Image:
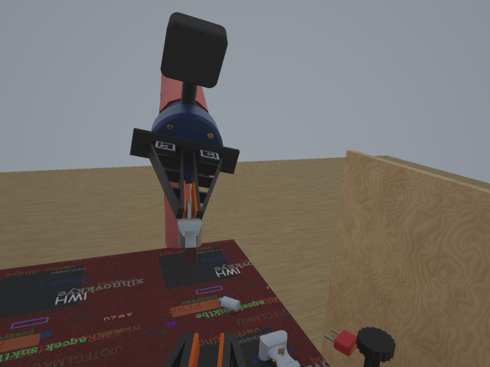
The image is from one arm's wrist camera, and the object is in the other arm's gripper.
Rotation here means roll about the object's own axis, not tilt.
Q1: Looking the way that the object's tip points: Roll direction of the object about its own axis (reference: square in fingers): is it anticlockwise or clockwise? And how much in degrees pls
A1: clockwise, 12 degrees

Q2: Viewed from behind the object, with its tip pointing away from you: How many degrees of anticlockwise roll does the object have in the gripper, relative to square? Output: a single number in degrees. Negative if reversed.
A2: -12

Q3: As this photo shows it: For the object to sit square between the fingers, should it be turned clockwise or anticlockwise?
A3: clockwise

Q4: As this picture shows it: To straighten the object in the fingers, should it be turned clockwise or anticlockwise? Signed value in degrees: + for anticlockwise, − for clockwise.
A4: -12
